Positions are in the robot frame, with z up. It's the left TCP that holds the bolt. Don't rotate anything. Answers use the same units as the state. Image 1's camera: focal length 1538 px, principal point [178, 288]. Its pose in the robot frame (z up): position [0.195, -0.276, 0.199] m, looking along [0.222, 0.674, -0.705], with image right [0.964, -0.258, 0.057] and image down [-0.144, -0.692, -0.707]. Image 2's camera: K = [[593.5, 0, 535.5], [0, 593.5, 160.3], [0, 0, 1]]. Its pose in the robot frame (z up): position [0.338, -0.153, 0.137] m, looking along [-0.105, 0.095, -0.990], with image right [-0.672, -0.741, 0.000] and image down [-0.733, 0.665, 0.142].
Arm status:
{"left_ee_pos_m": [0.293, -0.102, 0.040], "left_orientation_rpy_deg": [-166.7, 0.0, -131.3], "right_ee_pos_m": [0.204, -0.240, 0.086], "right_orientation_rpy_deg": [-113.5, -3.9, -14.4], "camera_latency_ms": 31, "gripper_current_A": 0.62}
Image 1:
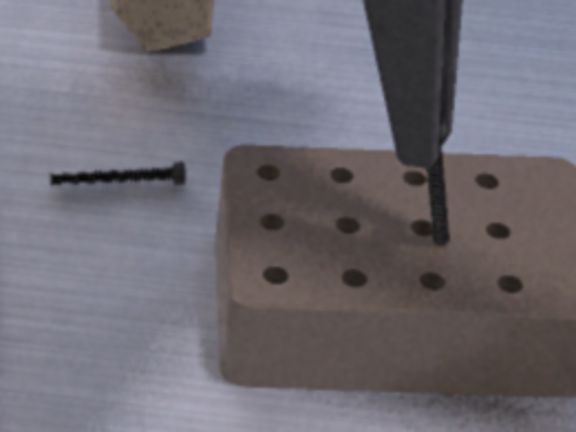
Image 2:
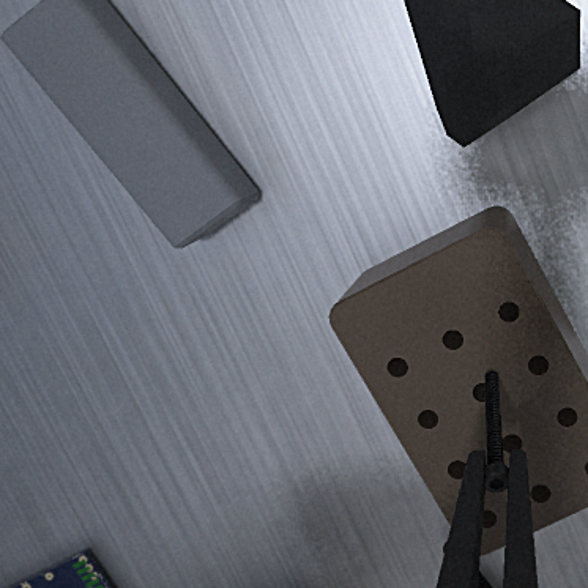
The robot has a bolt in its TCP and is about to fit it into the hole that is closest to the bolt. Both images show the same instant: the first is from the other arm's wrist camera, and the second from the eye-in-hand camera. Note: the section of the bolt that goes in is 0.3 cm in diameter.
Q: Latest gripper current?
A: 0.62 A
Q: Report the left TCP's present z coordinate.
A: 0.040
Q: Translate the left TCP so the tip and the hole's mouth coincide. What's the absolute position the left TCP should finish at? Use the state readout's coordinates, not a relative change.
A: [0.291, -0.098, 0.040]
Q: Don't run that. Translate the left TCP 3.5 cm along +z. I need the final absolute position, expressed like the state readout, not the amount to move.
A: [0.293, -0.102, 0.075]
